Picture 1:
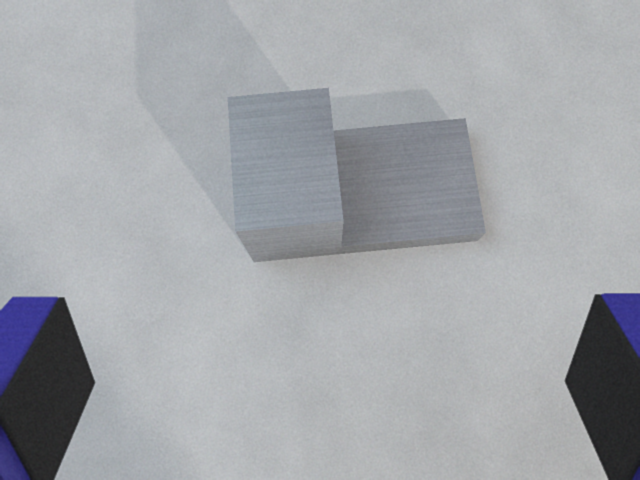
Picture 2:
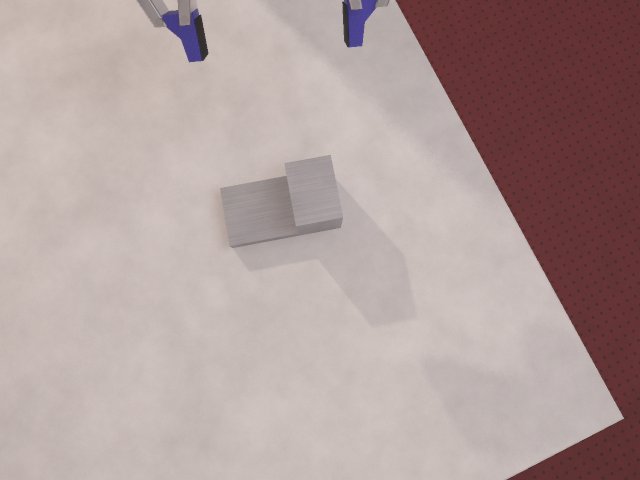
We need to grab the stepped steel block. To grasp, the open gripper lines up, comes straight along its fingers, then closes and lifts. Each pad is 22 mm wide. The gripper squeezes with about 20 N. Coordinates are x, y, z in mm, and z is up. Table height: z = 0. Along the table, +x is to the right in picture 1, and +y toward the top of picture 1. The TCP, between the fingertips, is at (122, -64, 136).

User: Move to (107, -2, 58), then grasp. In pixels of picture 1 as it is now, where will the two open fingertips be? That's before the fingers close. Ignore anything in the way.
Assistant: (154, 179) and (415, 176)

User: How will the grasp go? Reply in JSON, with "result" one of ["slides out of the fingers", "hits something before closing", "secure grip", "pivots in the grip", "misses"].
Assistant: {"result": "slides out of the fingers"}
